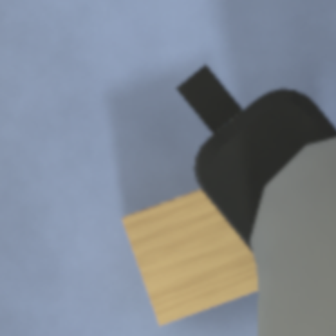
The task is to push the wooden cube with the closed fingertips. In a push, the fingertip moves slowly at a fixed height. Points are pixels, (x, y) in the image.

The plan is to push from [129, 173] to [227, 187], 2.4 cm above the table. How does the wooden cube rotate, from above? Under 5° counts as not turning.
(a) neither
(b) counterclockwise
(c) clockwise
c
